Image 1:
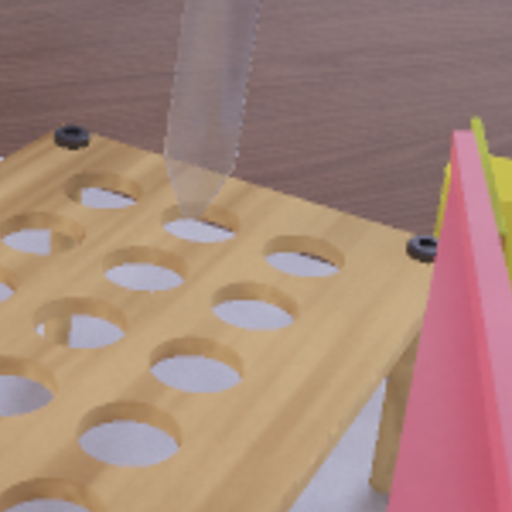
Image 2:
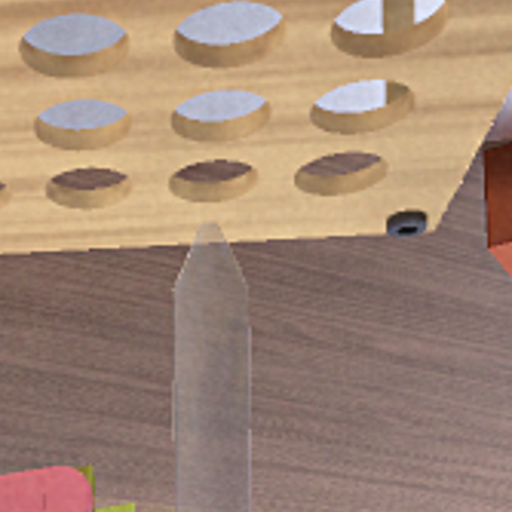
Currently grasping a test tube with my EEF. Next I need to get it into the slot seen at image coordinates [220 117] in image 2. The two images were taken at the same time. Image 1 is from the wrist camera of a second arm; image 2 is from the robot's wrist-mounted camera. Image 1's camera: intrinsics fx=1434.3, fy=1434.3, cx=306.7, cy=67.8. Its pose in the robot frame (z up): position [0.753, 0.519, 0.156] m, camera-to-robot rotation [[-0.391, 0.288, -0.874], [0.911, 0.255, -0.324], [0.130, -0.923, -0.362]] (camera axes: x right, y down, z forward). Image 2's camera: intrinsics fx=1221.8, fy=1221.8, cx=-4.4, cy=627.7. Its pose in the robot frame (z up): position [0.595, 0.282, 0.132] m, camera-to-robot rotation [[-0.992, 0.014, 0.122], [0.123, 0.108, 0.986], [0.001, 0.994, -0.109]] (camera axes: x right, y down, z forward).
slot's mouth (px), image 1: (145, 267)
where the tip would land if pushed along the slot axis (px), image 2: (207, 144)

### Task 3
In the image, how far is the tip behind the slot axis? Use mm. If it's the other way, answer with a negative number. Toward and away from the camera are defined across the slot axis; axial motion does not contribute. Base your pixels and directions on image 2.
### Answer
7

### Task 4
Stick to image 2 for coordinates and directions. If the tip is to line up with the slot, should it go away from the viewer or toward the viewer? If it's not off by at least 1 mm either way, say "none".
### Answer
toward

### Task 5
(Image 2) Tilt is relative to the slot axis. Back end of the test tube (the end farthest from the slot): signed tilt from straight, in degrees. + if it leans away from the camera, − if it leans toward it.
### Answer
2.1°

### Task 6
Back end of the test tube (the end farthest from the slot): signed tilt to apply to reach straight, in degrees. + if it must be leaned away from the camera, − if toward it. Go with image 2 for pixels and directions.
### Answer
-2.1°
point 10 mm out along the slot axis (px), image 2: (222, 190)
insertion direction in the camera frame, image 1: [-0.13, 0.92, 0.36]
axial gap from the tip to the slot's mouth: 11 mm

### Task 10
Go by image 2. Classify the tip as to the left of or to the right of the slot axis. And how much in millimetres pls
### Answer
left, 2 mm
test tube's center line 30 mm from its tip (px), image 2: (212, 444)
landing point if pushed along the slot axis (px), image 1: (183, 286)
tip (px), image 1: (190, 216)
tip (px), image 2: (209, 225)
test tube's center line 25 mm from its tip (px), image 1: (214, 56)
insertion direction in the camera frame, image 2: [0.00, -0.99, 0.11]

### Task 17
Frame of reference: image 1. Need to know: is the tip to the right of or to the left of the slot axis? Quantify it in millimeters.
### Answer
right, 6 mm

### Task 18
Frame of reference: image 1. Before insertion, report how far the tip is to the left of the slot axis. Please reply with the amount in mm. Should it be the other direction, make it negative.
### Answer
-6
